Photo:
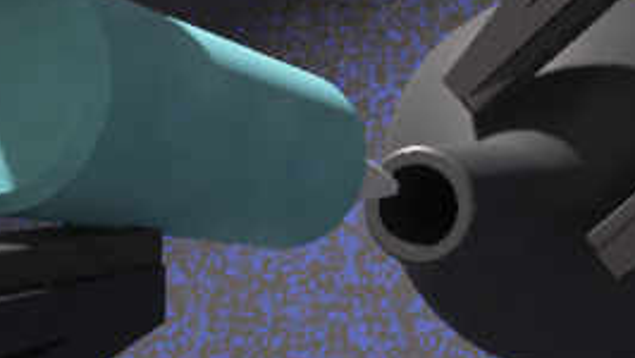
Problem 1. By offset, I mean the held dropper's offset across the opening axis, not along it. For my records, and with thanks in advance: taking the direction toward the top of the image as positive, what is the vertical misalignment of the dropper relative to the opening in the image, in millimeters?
+2 mm
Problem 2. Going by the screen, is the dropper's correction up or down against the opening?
The correction is down on the screen.
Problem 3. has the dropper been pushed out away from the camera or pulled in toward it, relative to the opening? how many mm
pulled in toward the camera, 2 mm
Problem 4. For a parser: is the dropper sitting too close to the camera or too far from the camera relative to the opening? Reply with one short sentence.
It is too close to the camera.
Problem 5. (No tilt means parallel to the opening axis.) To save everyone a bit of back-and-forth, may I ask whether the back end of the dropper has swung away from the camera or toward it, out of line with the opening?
Toward
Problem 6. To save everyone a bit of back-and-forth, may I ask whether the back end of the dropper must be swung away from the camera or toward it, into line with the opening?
Away
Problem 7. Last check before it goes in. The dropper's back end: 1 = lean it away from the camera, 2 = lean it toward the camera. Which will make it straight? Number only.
1
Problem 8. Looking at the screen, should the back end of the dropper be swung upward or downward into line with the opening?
downward
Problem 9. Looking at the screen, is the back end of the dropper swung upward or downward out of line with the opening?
upward
